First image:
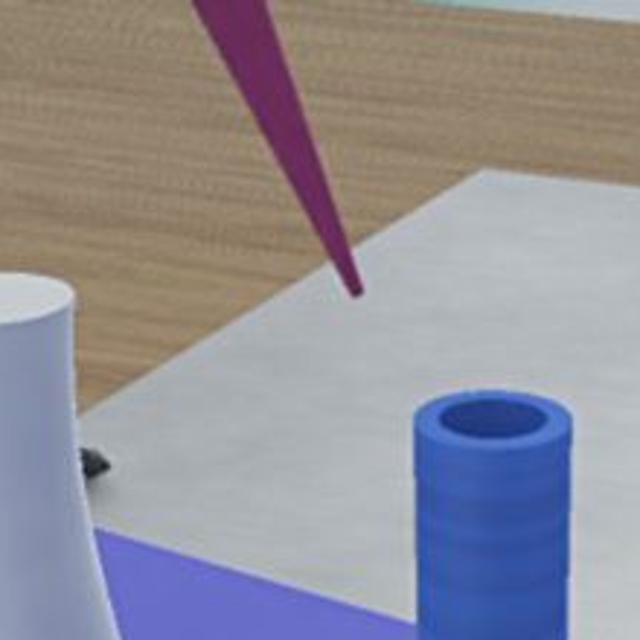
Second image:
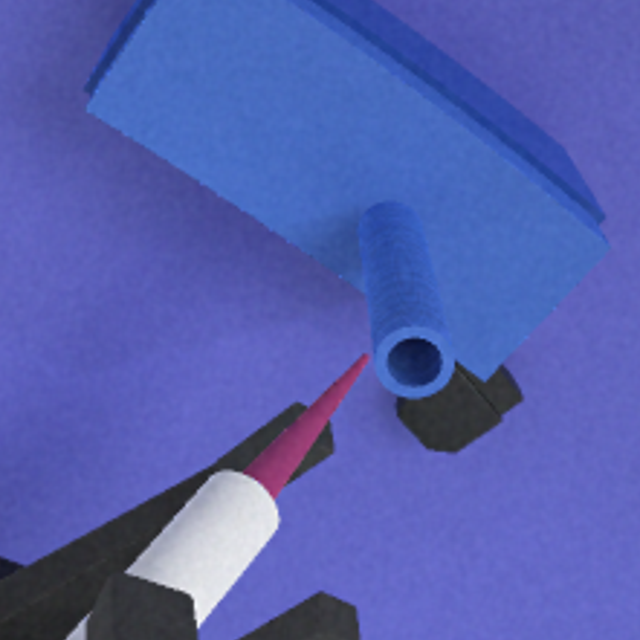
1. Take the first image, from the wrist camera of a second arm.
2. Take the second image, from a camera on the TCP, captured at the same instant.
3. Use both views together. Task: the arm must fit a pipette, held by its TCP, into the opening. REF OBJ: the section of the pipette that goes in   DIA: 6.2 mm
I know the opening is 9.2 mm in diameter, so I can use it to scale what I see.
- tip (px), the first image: (357, 292)
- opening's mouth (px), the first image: (493, 418)
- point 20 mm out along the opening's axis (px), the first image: (493, 178)
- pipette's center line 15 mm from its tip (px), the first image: (291, 143)
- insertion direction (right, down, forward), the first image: [-0.02, 0.87, 0.49]
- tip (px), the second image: (365, 357)
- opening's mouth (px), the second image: (414, 362)
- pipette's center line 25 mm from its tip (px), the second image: (290, 447)
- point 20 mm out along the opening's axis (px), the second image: (425, 426)
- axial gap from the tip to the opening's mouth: 10.9 mm
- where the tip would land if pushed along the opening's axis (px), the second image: (362, 325)
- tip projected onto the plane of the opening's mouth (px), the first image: (361, 421)

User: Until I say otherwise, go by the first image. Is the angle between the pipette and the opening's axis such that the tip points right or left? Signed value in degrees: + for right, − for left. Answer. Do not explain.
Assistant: 17

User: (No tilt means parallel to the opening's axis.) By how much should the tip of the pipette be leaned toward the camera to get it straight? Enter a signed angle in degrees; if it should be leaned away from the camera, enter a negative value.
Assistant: 23°

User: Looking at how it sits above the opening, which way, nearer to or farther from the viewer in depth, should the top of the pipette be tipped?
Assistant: Away from the viewer

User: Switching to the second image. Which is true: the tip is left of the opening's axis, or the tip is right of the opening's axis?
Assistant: left
